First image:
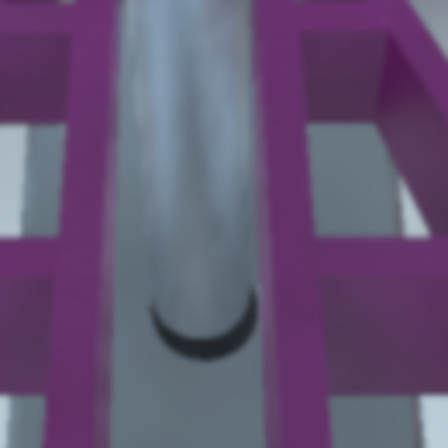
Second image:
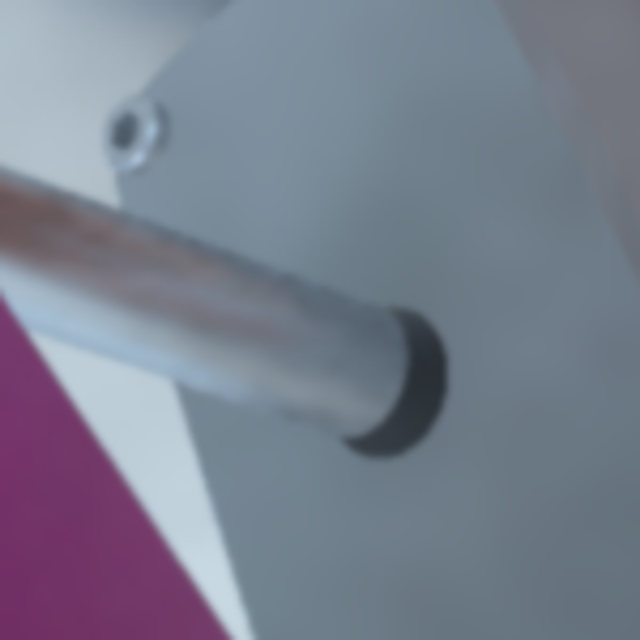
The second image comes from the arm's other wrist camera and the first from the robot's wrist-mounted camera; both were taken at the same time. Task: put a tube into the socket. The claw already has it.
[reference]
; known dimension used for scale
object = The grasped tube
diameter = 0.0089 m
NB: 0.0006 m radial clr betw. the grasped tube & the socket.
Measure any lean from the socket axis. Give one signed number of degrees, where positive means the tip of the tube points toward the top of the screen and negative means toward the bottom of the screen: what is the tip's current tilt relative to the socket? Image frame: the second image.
-3
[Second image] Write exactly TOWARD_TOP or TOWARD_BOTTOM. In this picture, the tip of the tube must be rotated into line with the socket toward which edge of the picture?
TOWARD_TOP
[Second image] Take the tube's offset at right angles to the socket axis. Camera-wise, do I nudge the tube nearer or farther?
nearer
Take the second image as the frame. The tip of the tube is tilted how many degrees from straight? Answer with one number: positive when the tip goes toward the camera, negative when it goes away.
+5°
